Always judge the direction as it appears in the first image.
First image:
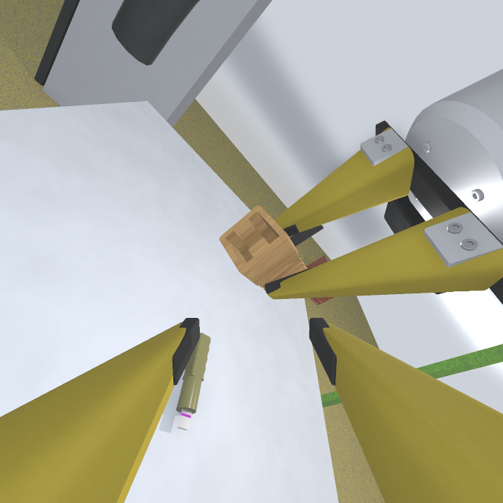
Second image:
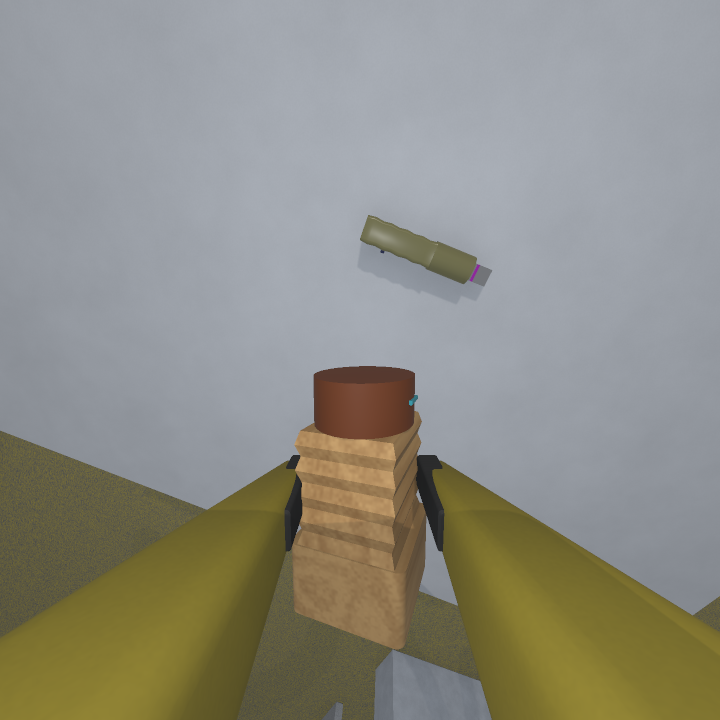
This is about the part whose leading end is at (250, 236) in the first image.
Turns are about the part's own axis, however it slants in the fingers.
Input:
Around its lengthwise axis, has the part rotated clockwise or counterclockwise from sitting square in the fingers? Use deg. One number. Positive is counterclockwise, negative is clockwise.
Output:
21

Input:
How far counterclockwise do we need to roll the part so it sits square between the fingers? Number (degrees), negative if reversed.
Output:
-21

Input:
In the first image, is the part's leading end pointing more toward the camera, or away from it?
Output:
Toward
